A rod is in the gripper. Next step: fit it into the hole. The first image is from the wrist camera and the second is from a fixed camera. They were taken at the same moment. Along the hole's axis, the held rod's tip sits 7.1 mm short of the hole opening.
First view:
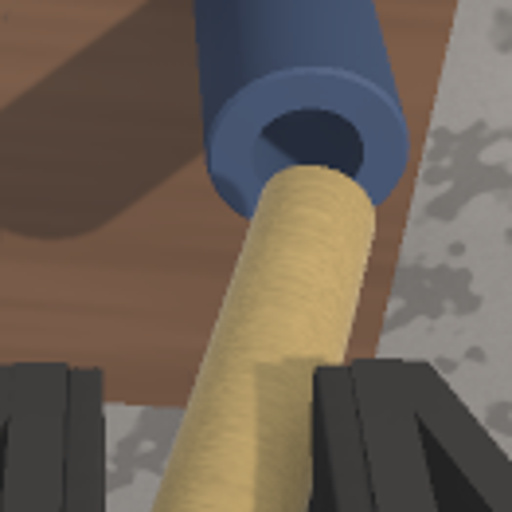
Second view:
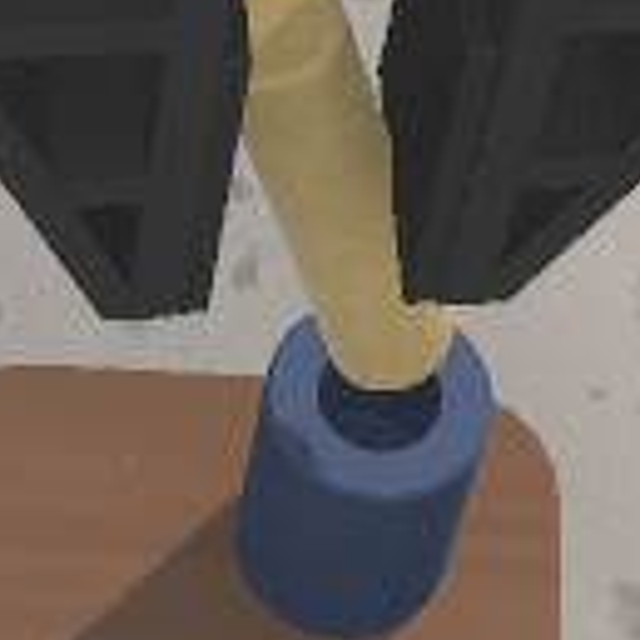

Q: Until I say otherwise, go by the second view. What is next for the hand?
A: Tilt the rod's tail end 16.0 degrees right and 5.8 degrees farther from the camera, pivoting on its tip. Move the rod 1 mm closer to the camera. Then push it straight in.
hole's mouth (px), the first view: (307, 155)
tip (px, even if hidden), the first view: (318, 207)
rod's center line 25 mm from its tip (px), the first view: (242, 467)
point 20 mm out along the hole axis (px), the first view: (339, 341)
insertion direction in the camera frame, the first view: [-0.02, -0.46, 0.89]
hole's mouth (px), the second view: (379, 394)
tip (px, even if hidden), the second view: (392, 337)
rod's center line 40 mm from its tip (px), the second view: (281, 44)
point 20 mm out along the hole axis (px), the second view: (417, 251)
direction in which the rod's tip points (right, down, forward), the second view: [0.27, 0.29, 0.92]
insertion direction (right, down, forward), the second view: [-0.02, 0.32, 0.95]
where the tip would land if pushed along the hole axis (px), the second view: (379, 386)
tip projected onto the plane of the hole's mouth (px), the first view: (308, 148)
